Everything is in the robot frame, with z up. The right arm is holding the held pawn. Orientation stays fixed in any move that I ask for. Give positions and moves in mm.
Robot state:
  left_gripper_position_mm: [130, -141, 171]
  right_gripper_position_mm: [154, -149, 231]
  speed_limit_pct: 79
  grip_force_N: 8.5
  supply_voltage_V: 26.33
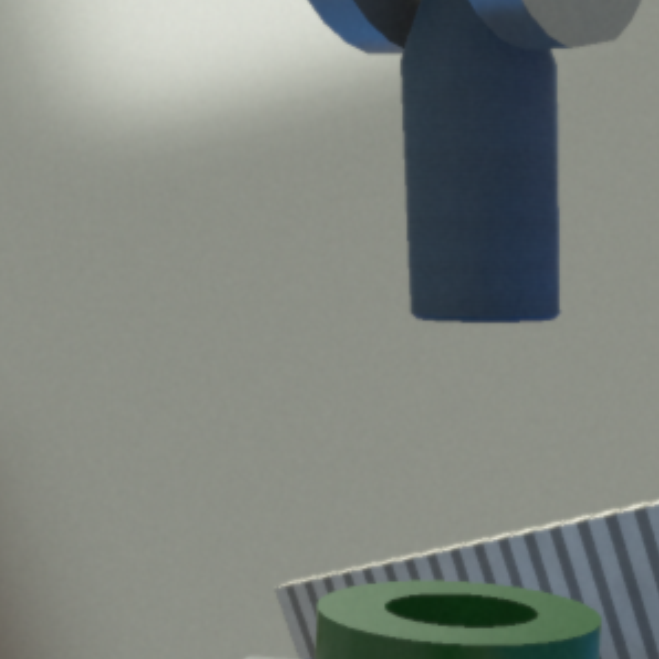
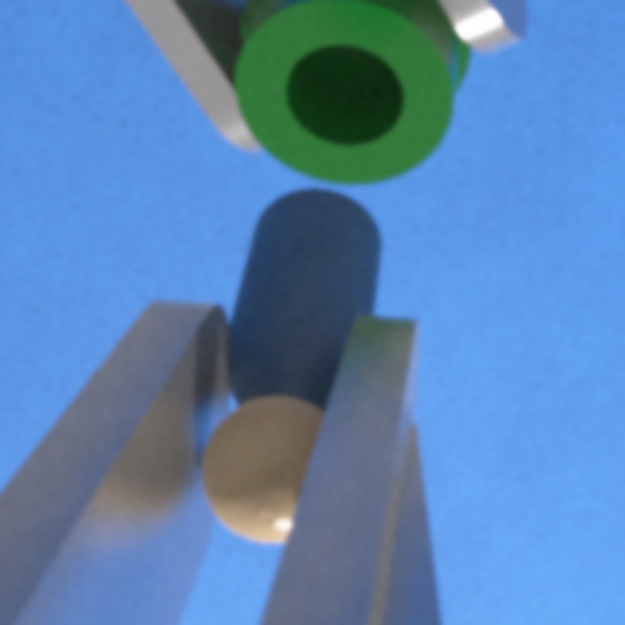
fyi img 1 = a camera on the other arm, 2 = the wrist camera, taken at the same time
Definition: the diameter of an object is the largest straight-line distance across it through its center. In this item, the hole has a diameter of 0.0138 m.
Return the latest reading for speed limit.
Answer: 79%
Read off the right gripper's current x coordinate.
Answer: 154
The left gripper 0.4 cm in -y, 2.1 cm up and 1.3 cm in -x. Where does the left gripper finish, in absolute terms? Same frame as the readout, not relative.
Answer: [117, -145, 192]
